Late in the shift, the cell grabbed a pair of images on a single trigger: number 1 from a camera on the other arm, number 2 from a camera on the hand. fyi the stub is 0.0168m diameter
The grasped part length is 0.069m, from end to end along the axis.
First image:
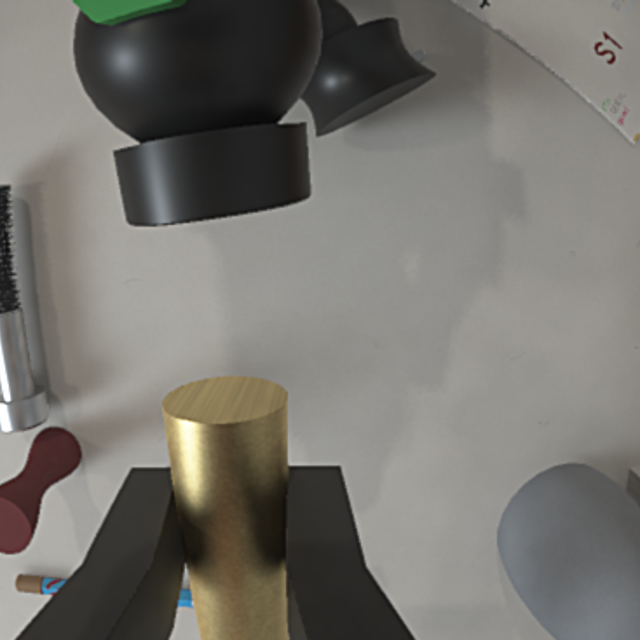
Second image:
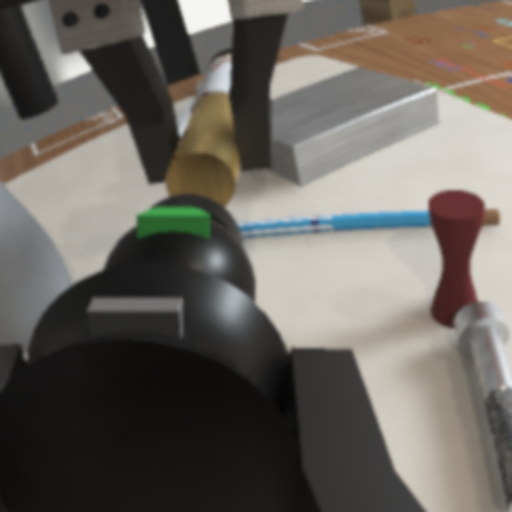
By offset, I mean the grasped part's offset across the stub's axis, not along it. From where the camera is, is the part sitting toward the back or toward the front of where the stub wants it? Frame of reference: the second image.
back
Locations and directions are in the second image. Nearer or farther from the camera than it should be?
farther
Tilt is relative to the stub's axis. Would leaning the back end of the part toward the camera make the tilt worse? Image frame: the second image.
Yes
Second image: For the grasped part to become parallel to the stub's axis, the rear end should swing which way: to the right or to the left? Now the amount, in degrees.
0 deg
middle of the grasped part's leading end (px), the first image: x=218, y=204
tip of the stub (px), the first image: x=224, y=397
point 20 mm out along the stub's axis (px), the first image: x=217, y=246
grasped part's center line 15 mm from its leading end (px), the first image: x=203, y=88
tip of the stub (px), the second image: x=200, y=184
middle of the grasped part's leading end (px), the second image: x=188, y=244
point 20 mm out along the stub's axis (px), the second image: x=189, y=224
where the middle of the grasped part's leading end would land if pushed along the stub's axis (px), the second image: x=202, y=191
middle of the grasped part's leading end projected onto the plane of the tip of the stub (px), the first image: x=226, y=392
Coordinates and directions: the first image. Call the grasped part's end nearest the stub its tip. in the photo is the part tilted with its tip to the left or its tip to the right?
right
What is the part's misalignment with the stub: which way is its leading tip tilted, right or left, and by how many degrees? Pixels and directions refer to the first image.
Right, 6 degrees
